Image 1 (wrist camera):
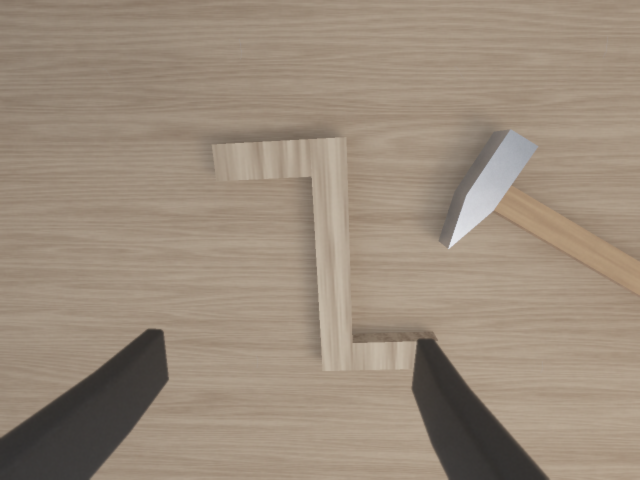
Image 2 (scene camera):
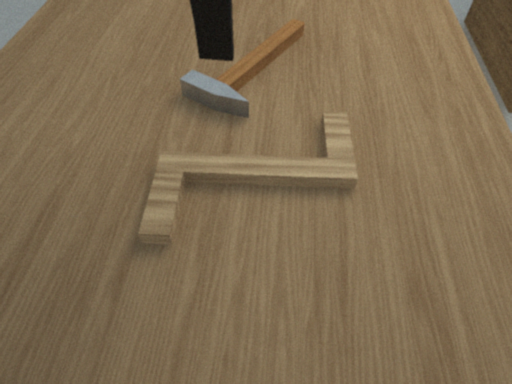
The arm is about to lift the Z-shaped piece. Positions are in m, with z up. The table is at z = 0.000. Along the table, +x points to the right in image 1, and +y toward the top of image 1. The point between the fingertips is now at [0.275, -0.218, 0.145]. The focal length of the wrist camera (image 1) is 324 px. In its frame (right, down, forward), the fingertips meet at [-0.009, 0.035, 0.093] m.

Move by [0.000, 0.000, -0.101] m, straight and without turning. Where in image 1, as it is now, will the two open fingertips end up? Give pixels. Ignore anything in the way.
[250, 253] and [370, 257]

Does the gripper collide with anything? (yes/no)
no

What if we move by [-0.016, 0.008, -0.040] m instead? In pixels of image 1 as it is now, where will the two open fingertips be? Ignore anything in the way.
[174, 279] and [350, 284]

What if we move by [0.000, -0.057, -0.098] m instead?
[253, 342] and [367, 346]

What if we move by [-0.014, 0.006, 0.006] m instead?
[101, 351] and [368, 361]

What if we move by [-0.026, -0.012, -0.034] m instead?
[146, 330] and [323, 336]

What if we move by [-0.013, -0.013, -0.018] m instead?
[159, 357] and [360, 364]

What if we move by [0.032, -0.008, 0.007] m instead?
[274, 400] and [541, 411]

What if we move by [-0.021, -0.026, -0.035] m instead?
[164, 358] and [335, 365]
